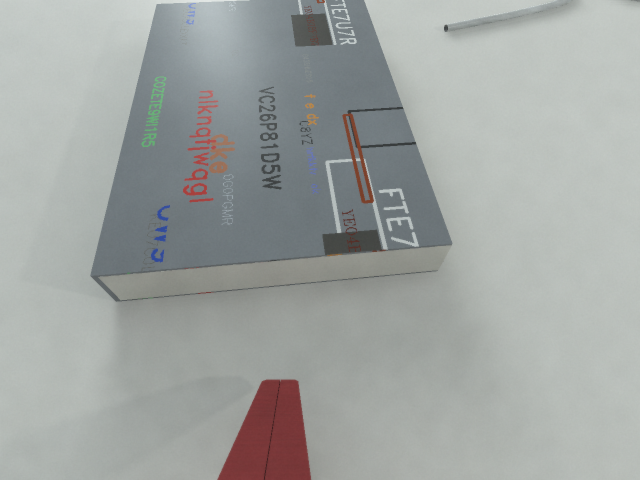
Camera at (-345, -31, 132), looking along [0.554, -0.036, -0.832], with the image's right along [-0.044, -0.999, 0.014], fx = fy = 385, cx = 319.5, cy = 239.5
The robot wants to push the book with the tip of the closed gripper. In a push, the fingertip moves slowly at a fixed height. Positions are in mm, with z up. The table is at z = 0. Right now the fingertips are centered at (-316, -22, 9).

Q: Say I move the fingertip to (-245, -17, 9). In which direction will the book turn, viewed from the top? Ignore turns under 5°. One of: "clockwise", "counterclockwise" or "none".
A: none

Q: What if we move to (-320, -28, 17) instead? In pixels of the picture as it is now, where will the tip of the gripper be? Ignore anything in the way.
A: (299, 392)
